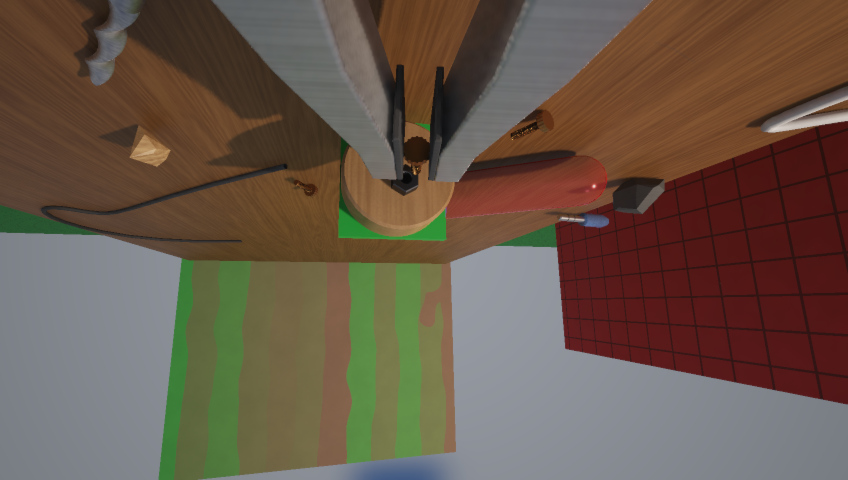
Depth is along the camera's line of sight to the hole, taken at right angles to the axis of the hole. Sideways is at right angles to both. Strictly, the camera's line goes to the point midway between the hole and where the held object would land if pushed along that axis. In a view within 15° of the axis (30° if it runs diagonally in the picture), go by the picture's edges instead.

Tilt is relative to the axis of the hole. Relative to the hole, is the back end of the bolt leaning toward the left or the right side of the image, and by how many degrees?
Toward the left side, 10 degrees
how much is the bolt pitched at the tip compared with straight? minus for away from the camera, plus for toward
-7°
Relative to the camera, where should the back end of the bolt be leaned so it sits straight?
Away from the camera
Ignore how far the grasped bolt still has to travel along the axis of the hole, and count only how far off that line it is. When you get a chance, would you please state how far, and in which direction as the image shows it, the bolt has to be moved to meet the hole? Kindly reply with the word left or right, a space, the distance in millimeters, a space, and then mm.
left 2.0 mm
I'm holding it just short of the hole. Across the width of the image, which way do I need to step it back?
To the left.
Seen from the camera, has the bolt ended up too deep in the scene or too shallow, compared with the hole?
Too deep
